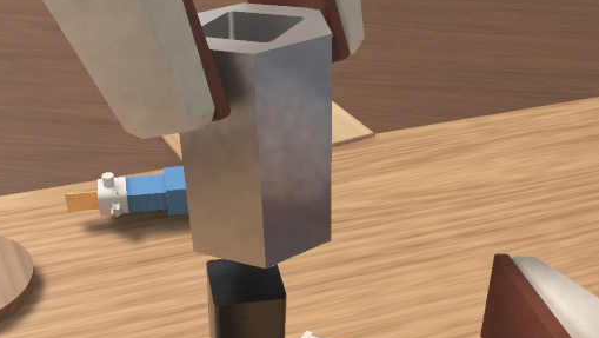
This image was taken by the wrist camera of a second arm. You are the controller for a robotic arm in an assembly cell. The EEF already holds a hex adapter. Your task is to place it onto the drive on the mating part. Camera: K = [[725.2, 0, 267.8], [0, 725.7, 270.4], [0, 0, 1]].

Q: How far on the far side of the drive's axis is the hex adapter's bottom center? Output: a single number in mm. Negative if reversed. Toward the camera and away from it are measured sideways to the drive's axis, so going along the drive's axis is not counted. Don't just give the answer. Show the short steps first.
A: Bottom at (259, 227), drive at (245, 278)
Gap along the axis ≈ 8.9 mm
Pushed straight on, it lands at (259, 267)
Its miss has a component of 11.3 px further from the camera
Scale that way ≈ 3.53 px/mm
Offset = 11.3 / 3.53 = 3.2 mm
Final answer: 3.2
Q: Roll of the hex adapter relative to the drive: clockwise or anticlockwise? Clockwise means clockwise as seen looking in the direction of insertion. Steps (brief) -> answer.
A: Across its bottom, its midline runs from (198, 214) to (326, 241)
Matched to the drive, that would run from (188, 236) to (329, 218)
So it's rolled about 36° clockwise
Final answer: Clockwise
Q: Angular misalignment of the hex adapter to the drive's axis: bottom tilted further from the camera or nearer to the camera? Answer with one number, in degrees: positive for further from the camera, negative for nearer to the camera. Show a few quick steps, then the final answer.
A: If it were straight, the hex adapter would be seen about 55° from end-on
It's seen about 59° from end-on
Its back end leans 59 - 55 = 4° further from the camera, so its bottom points nearer to the camera
Final answer: -4
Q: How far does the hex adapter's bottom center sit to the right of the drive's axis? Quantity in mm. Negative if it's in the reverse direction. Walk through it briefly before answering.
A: Bottom at (259, 227), drive at (245, 278)
Gap along the axis ≈ 8.9 mm
Pushed straight on, it lands at (259, 267)
Its miss has a component of 14.1 px to the right
Scale that way ≈ 5.6 px/mm
Offset = 14.1 / 5.6 = 2.5 mm
Final answer: 2.5
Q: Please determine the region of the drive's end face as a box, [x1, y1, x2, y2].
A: [205, 253, 287, 306]
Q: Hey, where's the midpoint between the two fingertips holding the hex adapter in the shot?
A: (254, 93)
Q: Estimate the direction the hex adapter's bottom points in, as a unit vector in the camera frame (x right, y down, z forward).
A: [0.04, 0.82, 0.56]
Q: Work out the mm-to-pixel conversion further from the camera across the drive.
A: 3.6
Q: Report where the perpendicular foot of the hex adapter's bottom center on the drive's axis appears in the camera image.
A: (245, 238)
